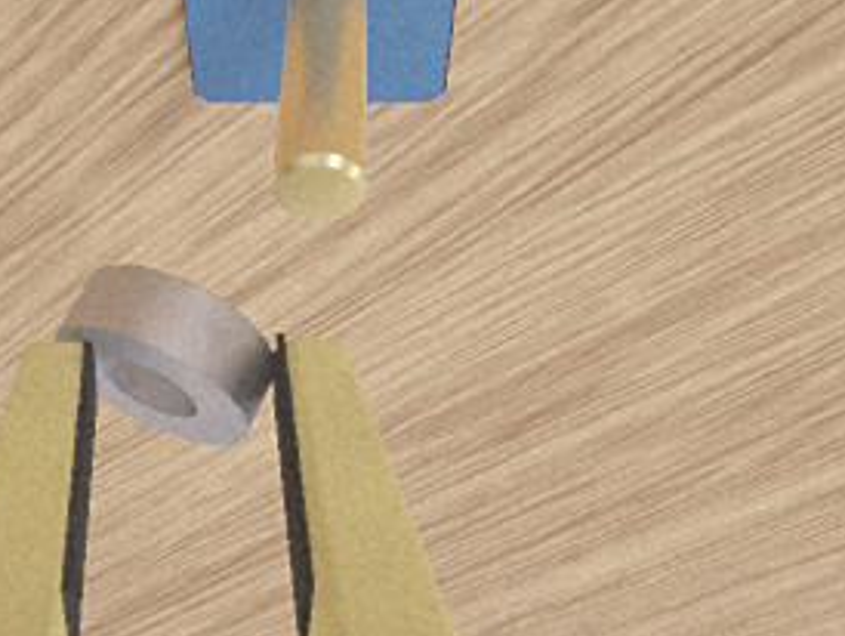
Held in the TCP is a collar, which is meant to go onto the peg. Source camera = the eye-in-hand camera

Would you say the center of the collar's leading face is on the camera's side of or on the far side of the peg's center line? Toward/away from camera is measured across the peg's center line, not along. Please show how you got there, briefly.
Leading end at (181, 327), peg at (319, 193)
Gap along the axis ≈ 9.7 mm
Pushed straight on, it lands at (190, 263)
Its miss has a component of 80.7 px away from the camera
Scale that way ≈ 6.19 px/mm
Offset = 80.7 / 6.19 = 13.0 mm
=> Far side
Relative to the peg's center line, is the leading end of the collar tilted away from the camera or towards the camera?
Towards
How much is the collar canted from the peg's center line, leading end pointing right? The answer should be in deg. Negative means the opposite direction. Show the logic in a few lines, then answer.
Leading end at (181, 327)
10 mm back along its center line: (142, 402)
If it were straight, that would be at (171, 400)
The difference has a component of 30.5 px left
At about 9.31 px/mm, that's 30.5 / 9.31 = 3.3 mm
Its tail end leans asin(3.3 / 10) = 19° that way, so its leading end points right
=> +19
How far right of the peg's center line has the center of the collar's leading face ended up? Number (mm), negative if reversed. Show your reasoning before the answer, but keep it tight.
Leading end at (181, 327), peg at (319, 193)
Gap along the axis ≈ 9.7 mm
Pushed straight on, it lands at (190, 263)
Its miss has a component of 121.2 px left
Scale that way ≈ 8.87 px/mm
Offset = 121.2 / 8.87 = 13.7 mm
=> -13.7
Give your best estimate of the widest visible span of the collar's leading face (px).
210
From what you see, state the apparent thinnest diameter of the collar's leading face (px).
83
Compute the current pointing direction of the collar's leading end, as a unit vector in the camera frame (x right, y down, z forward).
[0.42, -0.81, 0.41]
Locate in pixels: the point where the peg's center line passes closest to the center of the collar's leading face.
(316, 260)
